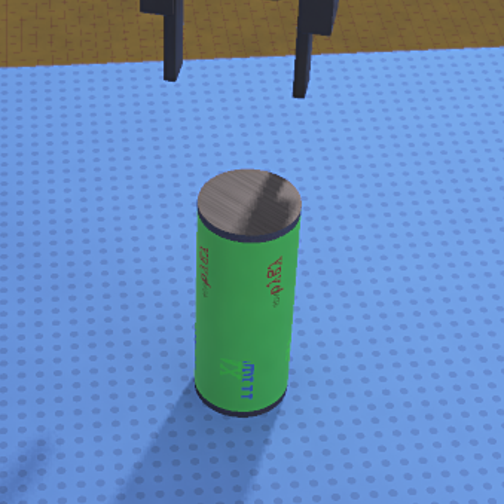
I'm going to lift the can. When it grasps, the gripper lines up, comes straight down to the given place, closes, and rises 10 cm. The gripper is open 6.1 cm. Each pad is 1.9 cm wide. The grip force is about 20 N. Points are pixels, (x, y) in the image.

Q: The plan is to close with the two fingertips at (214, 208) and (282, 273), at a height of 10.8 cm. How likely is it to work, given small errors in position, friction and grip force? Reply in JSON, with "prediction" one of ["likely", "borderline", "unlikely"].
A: {"prediction": "likely"}
